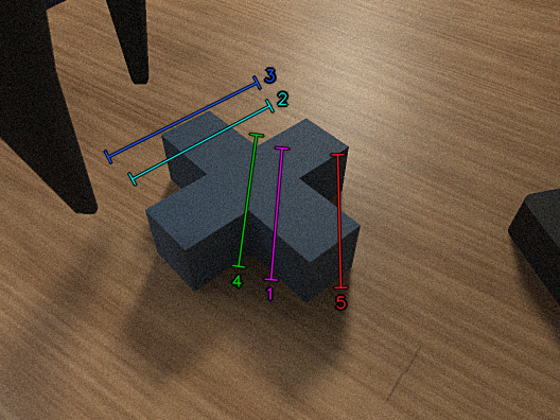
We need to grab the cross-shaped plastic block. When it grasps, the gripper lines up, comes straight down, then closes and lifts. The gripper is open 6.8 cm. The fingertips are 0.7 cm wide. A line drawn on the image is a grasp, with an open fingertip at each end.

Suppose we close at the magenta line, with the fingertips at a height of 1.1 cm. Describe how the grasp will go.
It's held firmly, and lifts cleanly.
